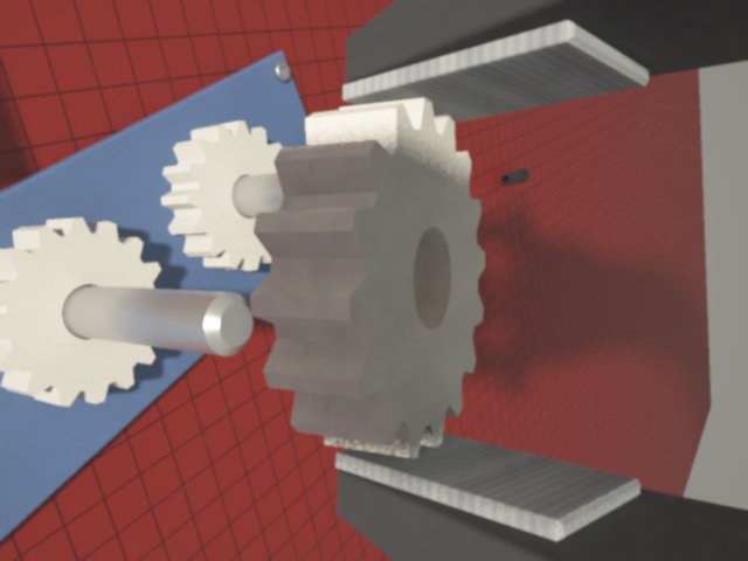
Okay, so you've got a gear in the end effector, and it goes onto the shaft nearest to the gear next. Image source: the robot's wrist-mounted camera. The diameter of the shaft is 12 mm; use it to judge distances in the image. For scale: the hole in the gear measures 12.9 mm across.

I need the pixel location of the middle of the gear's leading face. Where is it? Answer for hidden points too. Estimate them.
[352, 276]
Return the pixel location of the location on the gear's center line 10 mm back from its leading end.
[422, 278]
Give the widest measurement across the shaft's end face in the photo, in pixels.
44 px
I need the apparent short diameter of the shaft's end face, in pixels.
33 px
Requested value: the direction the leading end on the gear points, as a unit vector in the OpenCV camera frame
[-0.89, -0.02, 0.45]
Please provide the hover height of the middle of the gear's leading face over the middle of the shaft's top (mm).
38.2 mm
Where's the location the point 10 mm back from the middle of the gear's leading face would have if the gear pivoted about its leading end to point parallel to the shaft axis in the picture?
[416, 278]
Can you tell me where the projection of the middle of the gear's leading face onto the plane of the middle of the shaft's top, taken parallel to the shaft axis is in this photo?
[171, 273]
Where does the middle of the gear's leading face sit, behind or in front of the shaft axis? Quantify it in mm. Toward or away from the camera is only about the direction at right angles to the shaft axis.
in front, 15.1 mm
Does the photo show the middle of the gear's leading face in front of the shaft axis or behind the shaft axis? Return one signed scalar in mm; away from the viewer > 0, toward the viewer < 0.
-15.1
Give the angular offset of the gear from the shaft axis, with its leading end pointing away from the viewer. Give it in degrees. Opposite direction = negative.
-9
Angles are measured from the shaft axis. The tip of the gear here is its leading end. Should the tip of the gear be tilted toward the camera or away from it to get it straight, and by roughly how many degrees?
Away from the camera, 9°
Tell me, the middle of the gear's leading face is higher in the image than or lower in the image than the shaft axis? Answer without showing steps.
higher
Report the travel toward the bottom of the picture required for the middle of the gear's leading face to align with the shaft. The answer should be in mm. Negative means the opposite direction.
+8.4
